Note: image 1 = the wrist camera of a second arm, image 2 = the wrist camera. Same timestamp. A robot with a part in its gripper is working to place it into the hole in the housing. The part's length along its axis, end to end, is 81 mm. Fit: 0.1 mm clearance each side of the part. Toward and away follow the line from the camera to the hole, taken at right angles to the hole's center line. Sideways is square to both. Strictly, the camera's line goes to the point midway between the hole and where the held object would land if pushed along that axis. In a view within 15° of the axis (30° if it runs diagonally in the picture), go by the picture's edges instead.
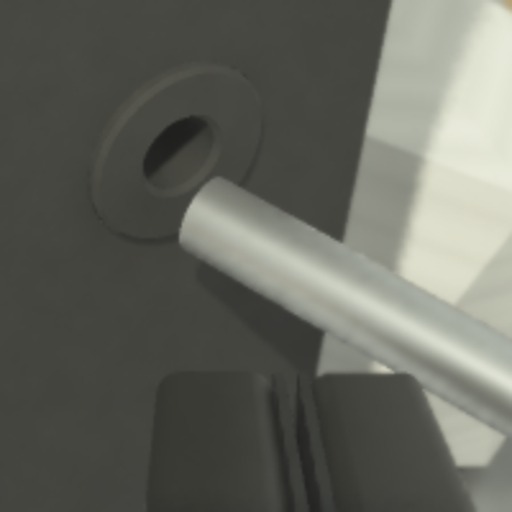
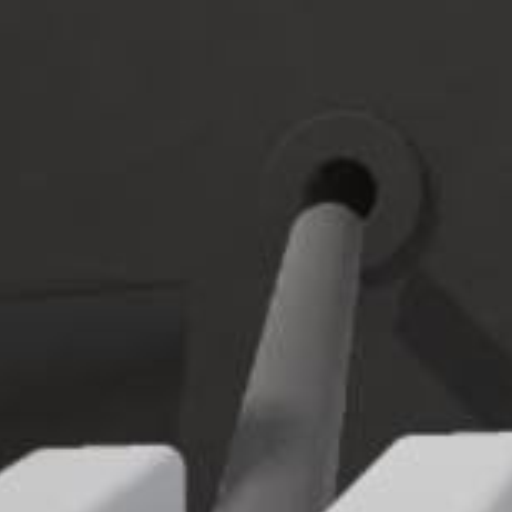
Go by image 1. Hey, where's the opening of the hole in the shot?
[182, 156]
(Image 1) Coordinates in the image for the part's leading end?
[203, 213]
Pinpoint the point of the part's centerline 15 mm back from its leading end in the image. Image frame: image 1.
[373, 309]
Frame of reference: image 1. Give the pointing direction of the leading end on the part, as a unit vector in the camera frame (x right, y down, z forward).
[-0.79, -0.36, 0.49]
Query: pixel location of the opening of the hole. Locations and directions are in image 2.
[341, 195]
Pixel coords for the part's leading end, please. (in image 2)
[326, 237]
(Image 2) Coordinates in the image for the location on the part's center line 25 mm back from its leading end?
[309, 327]
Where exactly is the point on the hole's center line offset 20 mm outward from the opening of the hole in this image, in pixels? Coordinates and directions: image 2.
[232, 257]
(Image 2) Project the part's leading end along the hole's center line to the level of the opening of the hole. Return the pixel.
[343, 226]
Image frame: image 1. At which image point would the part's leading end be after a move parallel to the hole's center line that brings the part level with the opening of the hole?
[178, 188]
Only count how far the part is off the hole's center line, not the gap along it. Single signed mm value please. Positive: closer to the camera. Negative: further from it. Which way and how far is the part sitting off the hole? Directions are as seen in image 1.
-2
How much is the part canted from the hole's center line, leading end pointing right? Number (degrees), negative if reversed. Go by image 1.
-15
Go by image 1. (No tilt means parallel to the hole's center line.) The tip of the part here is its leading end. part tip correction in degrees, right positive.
15
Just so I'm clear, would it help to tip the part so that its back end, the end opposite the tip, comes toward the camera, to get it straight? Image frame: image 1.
Yes
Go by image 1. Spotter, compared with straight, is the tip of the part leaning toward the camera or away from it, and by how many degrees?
Toward the camera, 16°
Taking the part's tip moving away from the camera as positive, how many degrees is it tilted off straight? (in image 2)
18°
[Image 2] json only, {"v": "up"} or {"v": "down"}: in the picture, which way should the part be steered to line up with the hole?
{"v": "up"}
